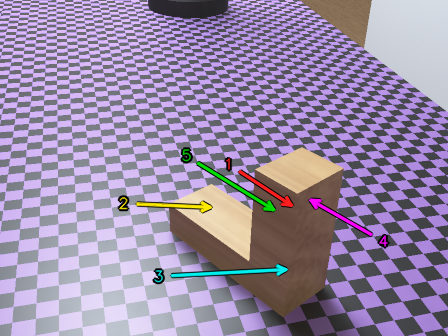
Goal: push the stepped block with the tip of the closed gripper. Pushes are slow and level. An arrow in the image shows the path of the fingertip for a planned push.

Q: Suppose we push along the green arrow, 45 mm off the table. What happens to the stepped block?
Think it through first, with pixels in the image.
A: The push goes from [198, 163] to [273, 209].
In the image, it goes mostly right.
The center of mass is at [264, 233]. Projected to the push's height, it's at [267, 191].
The push's line passes below the center of mass.
Pushing right, below the center of mass, turns it counterclockwise.
Answer: It slides, and turns counterclockwise by about 5° (seen from above).
